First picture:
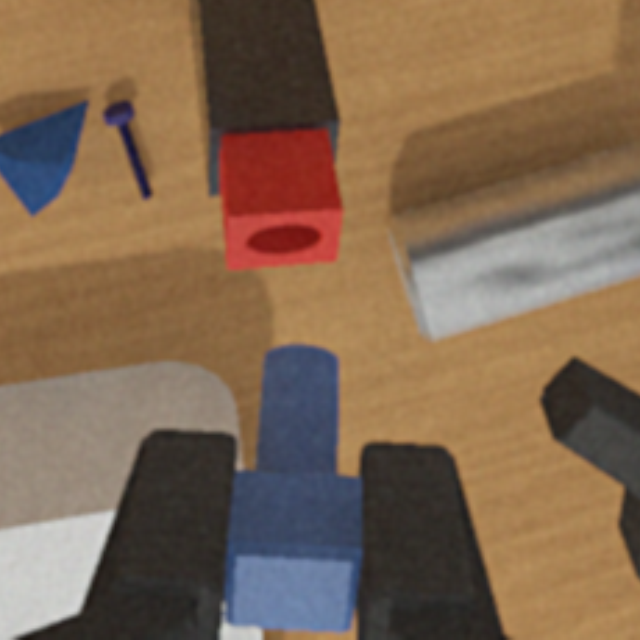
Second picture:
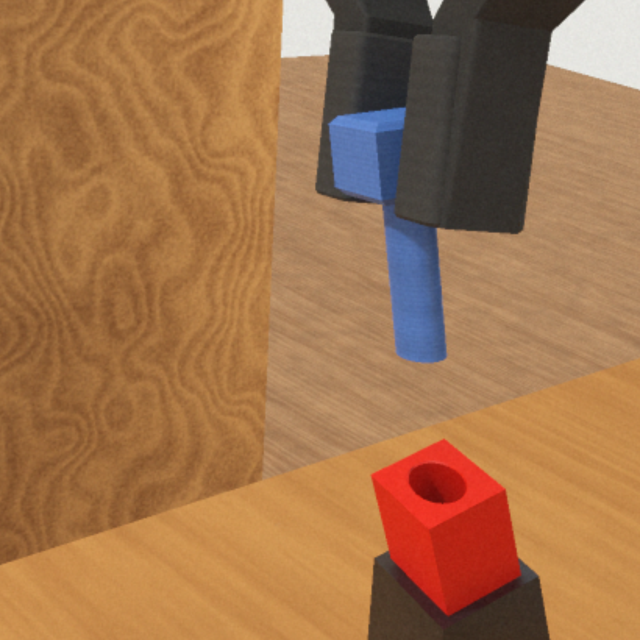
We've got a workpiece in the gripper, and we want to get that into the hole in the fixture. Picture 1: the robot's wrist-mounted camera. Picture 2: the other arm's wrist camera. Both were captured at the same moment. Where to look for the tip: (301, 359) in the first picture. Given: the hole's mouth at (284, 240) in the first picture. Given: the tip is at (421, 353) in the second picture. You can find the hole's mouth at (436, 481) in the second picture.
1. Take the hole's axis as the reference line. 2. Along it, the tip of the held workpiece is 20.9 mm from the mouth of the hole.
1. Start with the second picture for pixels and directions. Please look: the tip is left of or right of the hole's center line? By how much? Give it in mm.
Right, 1 mm
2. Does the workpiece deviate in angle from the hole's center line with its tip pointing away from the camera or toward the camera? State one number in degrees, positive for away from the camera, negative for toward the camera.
-13.6
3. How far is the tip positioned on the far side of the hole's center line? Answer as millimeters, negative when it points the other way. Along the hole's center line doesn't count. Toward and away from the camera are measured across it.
1
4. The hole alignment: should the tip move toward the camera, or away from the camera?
Toward
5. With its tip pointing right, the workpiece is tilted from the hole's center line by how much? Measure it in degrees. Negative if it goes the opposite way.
-6.4
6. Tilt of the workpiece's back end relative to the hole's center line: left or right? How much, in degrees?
Right, 6.4°
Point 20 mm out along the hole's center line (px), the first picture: (301, 360)
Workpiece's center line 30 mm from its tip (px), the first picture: (292, 572)
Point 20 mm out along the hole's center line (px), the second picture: (412, 364)
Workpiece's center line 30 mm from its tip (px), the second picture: (402, 133)
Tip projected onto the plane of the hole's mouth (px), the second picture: (446, 476)
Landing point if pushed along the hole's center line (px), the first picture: (283, 233)
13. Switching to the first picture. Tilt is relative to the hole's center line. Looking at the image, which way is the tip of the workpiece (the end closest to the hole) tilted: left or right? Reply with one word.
right
